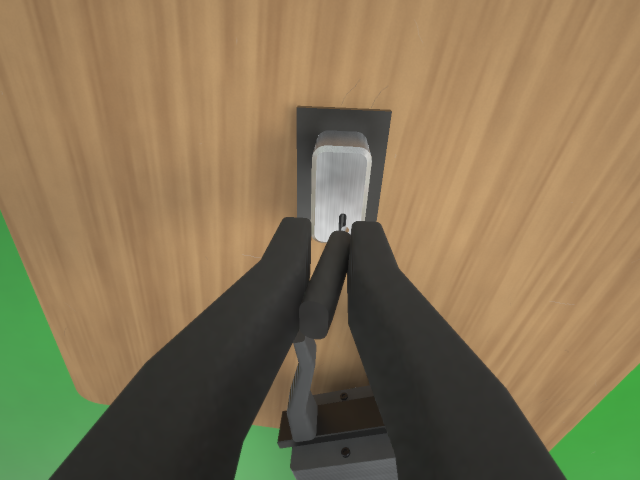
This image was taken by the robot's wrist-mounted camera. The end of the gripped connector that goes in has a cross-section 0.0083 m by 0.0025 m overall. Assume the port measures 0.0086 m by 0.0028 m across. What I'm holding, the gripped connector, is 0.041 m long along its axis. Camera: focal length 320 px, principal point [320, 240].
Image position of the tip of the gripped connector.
[344, 236]
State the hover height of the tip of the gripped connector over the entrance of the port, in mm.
15.4 mm
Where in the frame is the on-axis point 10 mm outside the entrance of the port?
[342, 236]
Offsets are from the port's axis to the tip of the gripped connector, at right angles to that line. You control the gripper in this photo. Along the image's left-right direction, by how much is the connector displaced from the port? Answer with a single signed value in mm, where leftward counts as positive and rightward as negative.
-0.8 mm
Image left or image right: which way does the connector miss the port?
Image right
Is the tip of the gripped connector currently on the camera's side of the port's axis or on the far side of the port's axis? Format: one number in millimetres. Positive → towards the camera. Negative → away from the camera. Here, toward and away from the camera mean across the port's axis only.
+3.0
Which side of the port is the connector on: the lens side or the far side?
the lens side
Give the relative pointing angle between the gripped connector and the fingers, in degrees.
11 degrees
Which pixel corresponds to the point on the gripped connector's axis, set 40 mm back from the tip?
[314, 318]
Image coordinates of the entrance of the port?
[342, 223]
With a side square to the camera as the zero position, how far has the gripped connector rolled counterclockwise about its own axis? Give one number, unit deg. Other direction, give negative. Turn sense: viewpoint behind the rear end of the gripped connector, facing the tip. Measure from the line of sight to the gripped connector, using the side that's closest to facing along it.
+13
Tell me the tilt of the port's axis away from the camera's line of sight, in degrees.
28 degrees
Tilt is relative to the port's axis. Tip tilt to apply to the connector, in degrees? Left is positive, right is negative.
+11°
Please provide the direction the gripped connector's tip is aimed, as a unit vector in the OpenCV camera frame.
[0.25, -0.50, 0.83]
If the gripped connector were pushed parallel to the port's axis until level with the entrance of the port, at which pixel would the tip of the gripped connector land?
[344, 216]
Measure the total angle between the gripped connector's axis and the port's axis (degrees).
11 degrees
